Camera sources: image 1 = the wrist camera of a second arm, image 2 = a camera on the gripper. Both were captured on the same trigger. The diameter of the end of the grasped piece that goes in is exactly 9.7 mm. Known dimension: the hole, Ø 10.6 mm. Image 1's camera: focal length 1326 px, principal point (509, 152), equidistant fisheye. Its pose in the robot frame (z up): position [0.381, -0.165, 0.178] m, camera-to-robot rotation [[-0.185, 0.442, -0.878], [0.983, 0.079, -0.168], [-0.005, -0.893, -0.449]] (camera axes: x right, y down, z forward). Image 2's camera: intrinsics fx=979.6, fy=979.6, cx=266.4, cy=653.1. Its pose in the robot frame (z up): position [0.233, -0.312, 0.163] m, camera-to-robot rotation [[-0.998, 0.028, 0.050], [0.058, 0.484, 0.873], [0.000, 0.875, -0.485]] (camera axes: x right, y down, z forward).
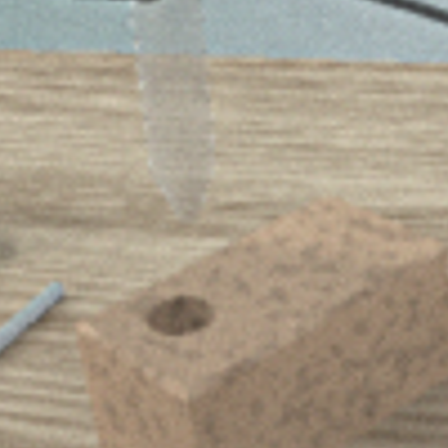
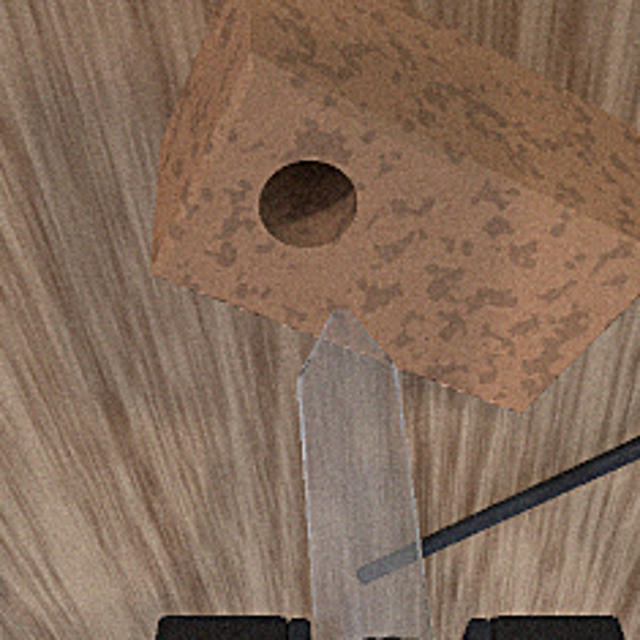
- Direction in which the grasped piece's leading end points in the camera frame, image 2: [-0.04, -0.87, 0.48]
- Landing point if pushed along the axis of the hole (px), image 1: (201, 306)
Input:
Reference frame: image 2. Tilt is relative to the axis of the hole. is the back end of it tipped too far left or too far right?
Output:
right
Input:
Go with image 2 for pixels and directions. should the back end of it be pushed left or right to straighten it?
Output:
left
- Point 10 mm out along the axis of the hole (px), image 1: (171, 257)
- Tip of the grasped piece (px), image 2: (340, 318)
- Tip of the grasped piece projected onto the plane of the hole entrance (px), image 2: (335, 221)
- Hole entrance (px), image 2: (307, 206)
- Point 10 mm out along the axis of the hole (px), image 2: (309, 270)
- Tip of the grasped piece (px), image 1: (189, 220)
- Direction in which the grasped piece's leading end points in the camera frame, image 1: [0.00, 0.91, 0.42]
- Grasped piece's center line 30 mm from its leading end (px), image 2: (366, 563)
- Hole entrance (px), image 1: (180, 315)
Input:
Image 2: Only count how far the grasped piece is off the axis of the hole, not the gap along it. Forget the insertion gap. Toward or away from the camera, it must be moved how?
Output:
Toward the camera
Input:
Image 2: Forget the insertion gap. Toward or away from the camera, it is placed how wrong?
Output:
Too far away from the camera
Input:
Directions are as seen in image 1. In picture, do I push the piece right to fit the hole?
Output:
No
